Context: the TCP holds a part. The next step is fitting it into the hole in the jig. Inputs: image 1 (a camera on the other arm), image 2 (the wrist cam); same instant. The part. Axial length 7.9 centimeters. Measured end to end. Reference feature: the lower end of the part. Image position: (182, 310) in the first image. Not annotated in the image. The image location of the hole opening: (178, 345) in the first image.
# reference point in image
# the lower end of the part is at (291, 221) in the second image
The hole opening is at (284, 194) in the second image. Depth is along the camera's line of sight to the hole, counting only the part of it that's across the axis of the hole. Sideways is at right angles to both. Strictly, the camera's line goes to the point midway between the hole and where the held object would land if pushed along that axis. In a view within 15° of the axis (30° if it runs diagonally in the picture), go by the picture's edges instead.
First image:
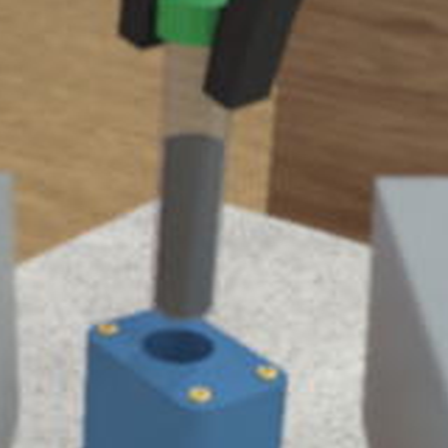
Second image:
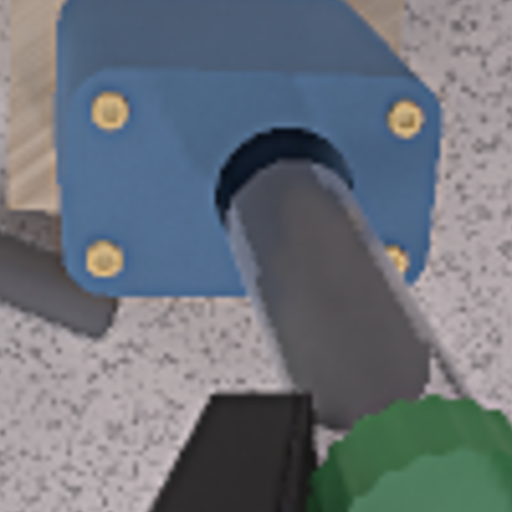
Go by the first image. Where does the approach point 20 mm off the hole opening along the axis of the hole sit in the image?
(182, 272)
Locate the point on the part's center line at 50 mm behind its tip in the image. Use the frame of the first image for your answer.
(196, 118)
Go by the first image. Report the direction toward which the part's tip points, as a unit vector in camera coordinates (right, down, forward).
[-0.07, 0.95, 0.30]
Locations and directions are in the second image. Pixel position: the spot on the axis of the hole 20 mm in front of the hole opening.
(311, 248)
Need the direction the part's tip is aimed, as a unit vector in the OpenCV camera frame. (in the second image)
[-0.11, -0.34, 0.94]
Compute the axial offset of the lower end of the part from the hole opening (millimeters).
10.1 mm
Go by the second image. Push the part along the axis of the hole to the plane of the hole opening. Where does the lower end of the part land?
(278, 195)
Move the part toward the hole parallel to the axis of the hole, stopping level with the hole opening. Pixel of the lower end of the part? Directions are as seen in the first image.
(180, 346)
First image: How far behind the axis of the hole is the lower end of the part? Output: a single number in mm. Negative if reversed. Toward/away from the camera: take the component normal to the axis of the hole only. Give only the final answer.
-0.6
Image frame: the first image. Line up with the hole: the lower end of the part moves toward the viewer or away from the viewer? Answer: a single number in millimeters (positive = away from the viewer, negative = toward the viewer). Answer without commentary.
+0.6
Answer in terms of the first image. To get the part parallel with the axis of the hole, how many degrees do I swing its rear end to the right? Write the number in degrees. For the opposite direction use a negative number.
0
